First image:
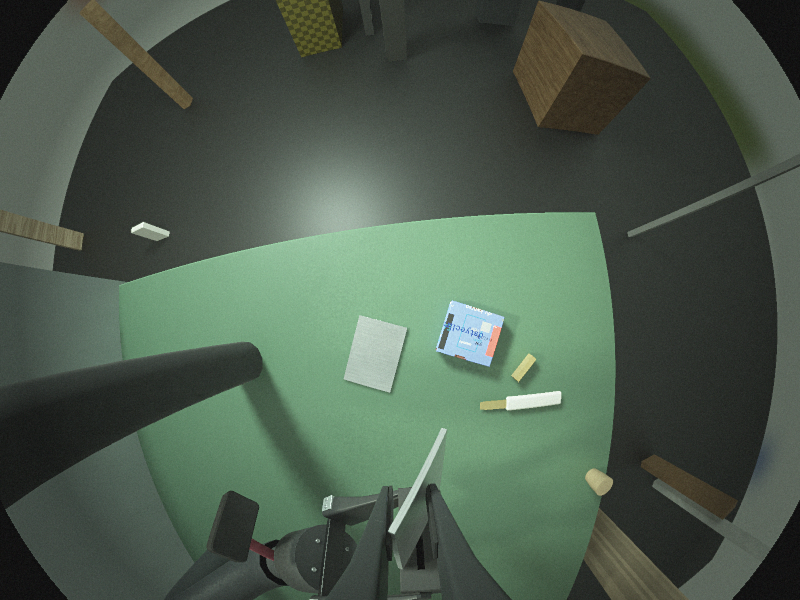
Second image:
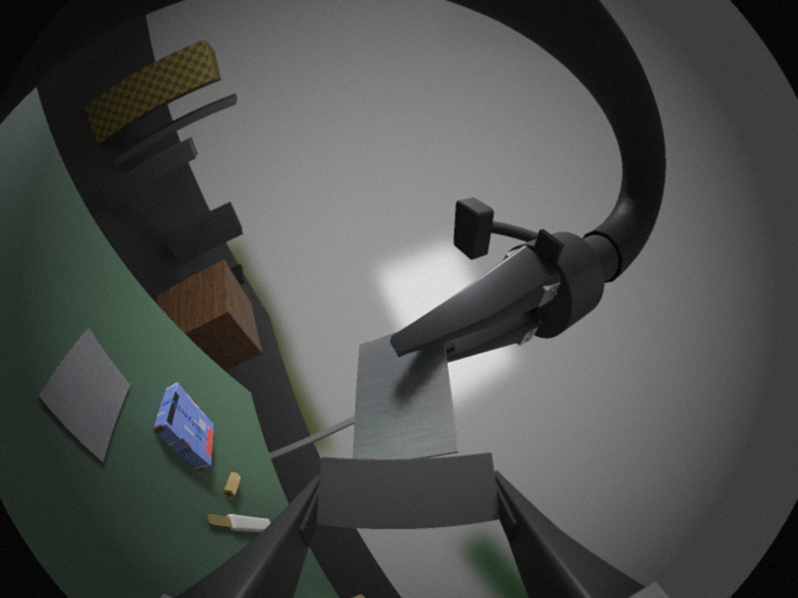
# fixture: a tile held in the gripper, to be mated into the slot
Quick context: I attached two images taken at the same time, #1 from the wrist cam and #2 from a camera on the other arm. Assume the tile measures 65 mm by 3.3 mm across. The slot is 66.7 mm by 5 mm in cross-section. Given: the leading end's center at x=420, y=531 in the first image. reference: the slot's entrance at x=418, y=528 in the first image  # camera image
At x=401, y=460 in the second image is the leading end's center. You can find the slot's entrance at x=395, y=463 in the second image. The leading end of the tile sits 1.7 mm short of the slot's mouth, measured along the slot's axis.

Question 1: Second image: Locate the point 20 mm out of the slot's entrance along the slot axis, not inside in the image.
x=395, y=430

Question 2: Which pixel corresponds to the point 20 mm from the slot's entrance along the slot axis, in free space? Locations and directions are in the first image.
x=418, y=520

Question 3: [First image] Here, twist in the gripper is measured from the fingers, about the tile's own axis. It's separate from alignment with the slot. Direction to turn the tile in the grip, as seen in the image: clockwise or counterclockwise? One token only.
counterclockwise

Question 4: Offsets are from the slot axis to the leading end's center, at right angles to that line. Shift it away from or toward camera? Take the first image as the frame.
Away

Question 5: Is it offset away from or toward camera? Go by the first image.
Toward

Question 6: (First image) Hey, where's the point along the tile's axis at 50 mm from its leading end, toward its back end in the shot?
x=420, y=507

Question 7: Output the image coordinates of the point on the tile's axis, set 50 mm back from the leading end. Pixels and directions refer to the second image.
x=399, y=383

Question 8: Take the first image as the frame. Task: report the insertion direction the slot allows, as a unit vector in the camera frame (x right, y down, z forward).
[0.04, 0.91, 0.42]

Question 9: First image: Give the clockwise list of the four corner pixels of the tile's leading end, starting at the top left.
x=434, y=496, x=438, y=497, x=402, y=569, x=398, y=567

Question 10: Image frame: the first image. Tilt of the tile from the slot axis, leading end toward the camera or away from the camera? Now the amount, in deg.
Toward, 1°

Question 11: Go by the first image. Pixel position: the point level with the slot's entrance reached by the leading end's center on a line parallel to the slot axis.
x=420, y=532

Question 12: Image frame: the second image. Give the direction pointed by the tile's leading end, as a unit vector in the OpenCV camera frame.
[0.02, 0.72, -0.69]

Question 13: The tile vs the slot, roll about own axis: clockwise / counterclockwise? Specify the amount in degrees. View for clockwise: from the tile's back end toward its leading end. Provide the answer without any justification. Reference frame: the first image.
Clockwise, 26°

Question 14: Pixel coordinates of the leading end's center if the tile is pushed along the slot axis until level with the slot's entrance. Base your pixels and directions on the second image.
x=401, y=463

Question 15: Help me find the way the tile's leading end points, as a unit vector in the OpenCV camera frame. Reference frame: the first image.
[0.04, 0.91, 0.41]
